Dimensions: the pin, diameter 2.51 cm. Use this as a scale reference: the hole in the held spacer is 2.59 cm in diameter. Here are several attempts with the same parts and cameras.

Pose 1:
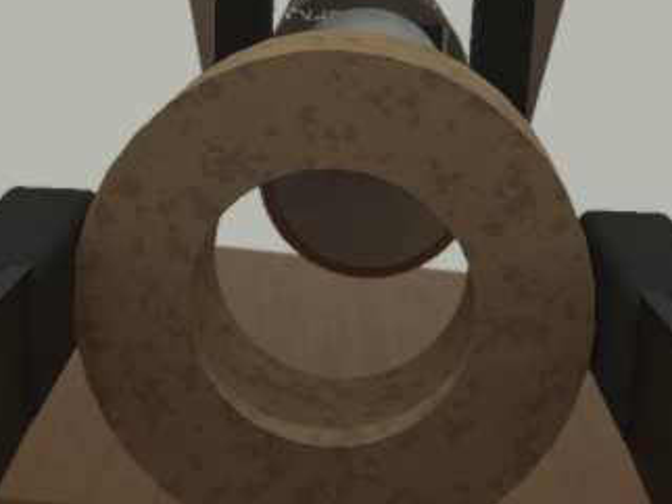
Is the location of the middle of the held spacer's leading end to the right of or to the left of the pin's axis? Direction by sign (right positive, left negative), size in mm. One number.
-3.1

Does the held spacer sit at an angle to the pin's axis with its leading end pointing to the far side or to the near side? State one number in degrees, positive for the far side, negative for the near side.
0

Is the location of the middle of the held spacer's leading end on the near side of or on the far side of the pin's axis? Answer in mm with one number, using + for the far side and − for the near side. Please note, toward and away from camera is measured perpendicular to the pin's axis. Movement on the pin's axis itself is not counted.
5.7

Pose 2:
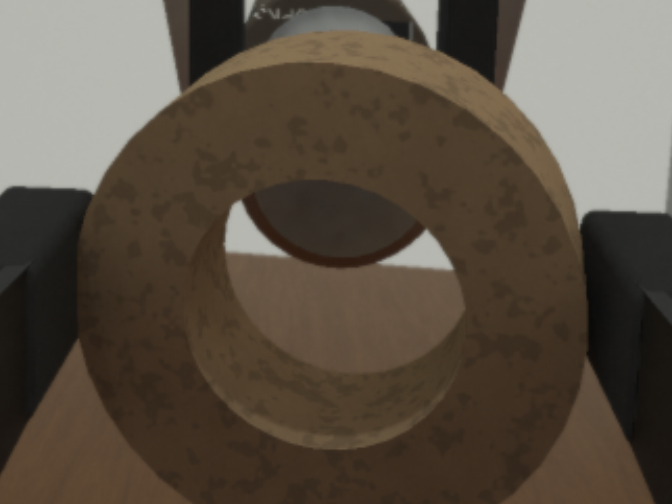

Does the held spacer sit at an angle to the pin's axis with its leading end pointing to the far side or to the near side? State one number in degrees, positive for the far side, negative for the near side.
-2

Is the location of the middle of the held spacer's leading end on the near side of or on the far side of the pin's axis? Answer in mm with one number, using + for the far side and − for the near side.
5.3

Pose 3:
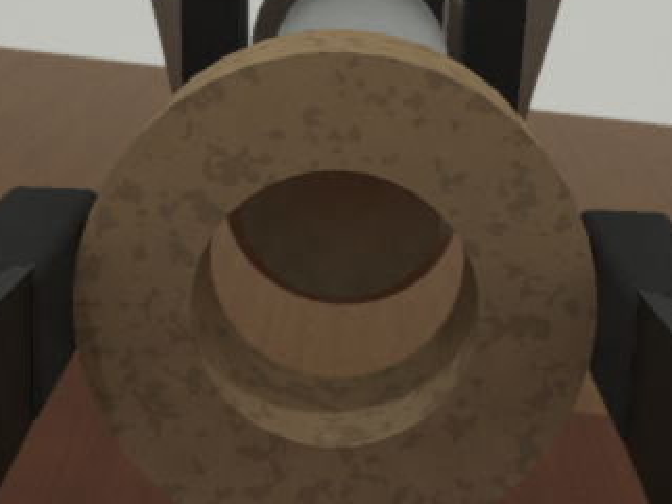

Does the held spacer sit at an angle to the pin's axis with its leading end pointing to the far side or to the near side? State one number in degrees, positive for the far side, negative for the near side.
8

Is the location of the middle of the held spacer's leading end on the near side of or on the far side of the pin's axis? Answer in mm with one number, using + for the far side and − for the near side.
3.9
